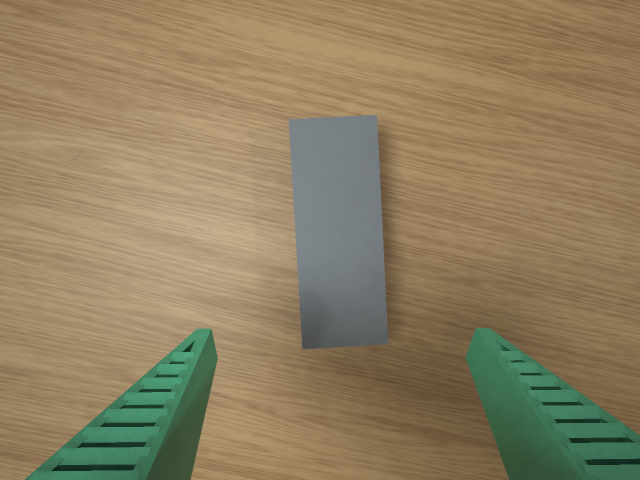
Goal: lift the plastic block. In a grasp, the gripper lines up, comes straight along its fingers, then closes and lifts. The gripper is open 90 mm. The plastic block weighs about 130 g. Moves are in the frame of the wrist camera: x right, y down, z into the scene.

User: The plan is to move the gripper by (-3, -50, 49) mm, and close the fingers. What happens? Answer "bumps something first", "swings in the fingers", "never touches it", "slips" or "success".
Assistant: never touches it

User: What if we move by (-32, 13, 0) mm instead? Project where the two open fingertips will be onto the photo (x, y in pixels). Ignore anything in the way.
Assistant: (124, 380) and (381, 379)

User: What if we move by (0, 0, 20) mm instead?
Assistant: (230, 328) and (448, 328)

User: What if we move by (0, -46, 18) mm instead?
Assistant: (228, 215) and (450, 216)
